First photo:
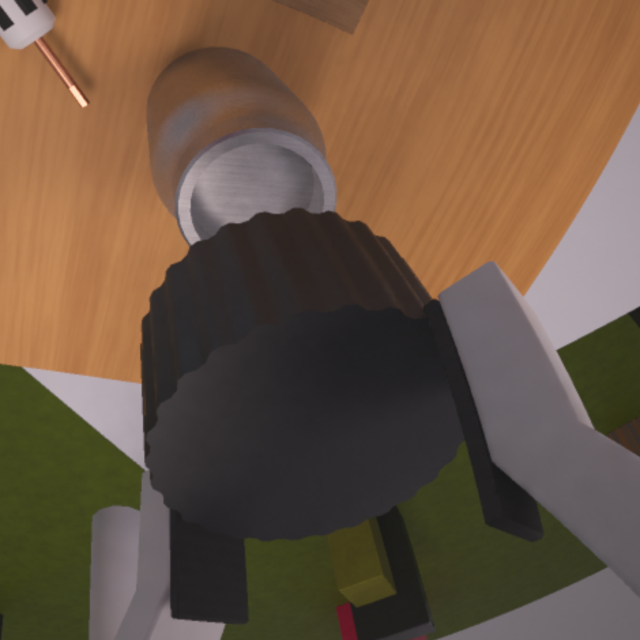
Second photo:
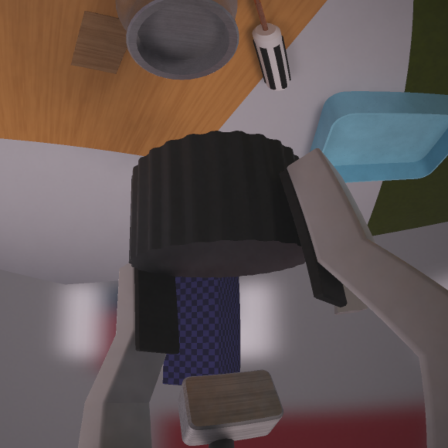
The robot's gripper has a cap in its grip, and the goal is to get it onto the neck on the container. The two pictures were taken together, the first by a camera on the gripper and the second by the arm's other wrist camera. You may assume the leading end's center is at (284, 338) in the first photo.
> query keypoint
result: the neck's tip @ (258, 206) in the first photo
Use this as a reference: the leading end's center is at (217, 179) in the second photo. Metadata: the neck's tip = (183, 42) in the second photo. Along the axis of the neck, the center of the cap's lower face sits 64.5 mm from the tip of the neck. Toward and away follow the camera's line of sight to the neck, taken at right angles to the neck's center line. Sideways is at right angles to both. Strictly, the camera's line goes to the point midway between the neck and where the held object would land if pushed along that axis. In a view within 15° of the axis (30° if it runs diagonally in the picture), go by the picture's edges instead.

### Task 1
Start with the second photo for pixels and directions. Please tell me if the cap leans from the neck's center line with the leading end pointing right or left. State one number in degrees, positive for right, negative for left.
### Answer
1
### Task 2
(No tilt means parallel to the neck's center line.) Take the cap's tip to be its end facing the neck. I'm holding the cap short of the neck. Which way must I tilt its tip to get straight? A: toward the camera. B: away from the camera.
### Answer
B
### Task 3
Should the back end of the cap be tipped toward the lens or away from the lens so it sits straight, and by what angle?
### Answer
Toward the lens, 2°
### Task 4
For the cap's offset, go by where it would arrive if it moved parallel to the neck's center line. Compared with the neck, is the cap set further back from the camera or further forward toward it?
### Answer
Further back
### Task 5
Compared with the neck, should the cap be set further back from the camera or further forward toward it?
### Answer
Further forward
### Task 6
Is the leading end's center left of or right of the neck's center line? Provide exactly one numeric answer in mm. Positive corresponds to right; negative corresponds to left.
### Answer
5.8
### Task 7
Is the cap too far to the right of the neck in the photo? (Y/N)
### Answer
Y
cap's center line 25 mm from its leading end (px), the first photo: (315, 435)
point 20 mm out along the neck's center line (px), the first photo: (272, 240)
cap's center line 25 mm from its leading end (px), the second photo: (221, 254)
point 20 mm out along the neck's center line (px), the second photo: (187, 73)
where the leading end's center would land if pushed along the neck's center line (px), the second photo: (198, 50)
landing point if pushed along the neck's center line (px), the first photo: (235, 194)
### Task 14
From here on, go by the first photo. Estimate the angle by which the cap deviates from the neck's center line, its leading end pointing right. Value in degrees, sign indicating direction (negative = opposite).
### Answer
-1
